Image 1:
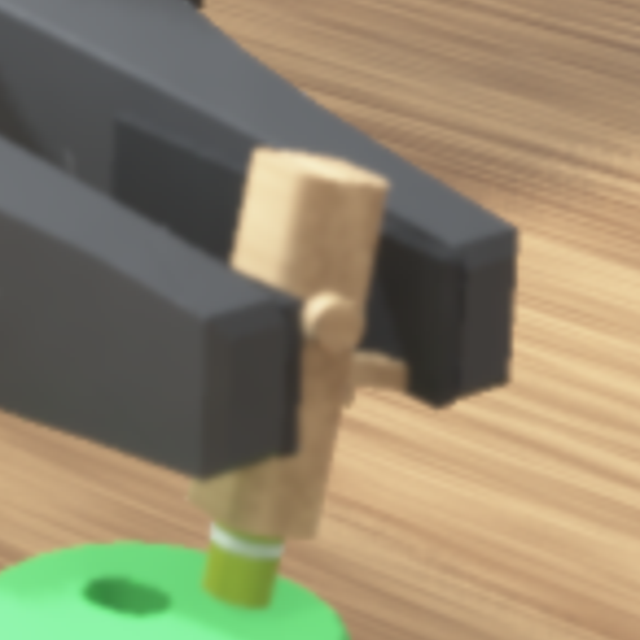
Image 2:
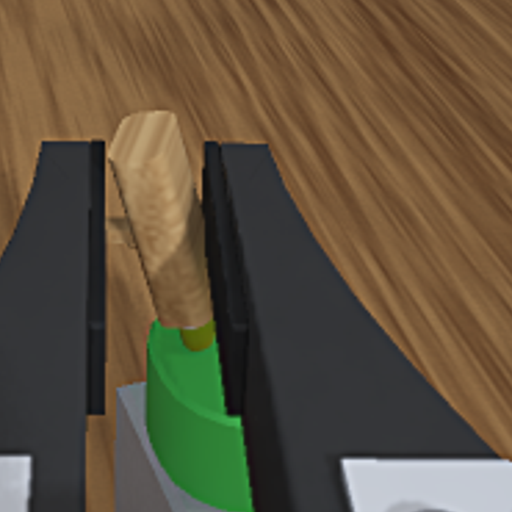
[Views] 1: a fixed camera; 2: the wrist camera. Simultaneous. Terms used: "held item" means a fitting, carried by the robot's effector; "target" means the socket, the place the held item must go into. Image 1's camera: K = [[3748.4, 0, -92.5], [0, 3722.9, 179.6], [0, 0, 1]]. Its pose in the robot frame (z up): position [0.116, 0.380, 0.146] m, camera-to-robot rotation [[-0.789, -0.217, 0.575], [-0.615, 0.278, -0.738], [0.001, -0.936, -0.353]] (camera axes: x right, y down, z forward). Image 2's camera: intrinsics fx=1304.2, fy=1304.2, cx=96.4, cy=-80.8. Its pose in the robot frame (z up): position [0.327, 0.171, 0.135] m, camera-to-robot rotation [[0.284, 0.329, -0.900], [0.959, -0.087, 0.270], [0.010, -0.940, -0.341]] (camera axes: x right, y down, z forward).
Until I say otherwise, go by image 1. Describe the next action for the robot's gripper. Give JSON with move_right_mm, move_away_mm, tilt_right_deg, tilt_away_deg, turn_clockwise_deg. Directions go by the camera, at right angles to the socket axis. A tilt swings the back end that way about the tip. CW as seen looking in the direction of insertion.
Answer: {"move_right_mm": -6.2, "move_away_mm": 0.9, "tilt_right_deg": -9, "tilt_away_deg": -13, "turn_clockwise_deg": -33}
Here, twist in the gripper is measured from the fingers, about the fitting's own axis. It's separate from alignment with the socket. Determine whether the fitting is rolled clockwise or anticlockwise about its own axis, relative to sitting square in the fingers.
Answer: clockwise
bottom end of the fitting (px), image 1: (235, 597)
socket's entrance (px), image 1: (128, 596)
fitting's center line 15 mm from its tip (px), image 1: (285, 348)
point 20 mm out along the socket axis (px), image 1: (135, 281)
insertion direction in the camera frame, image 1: [0.00, 0.94, 0.35]
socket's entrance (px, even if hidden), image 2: (244, 370)
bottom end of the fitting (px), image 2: (200, 335)
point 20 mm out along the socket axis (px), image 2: (254, 202)
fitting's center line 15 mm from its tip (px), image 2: (167, 222)
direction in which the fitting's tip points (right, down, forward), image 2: [0.25, 0.88, 0.39]
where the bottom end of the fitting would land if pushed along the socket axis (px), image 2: (200, 340)
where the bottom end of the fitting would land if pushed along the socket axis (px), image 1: (235, 607)
